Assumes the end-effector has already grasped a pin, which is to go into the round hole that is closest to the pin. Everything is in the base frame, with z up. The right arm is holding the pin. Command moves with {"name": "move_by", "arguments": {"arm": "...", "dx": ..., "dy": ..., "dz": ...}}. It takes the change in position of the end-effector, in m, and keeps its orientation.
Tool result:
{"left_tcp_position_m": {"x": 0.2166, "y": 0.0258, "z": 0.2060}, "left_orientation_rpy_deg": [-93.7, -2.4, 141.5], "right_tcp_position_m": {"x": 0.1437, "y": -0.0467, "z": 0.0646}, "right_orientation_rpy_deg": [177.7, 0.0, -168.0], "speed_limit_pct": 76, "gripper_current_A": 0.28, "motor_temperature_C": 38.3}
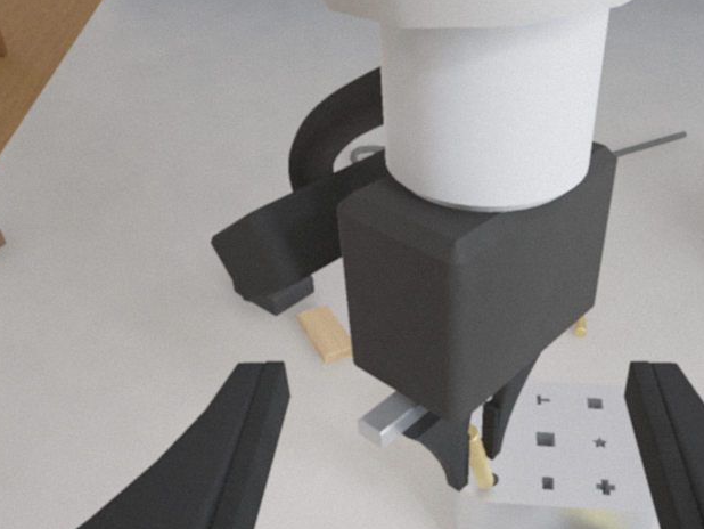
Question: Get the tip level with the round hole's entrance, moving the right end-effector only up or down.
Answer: {"name": "move_by", "arguments": {"arm": "right", "dx": 0.0000, "dy": 0.0000, "dz": -0.0025}}
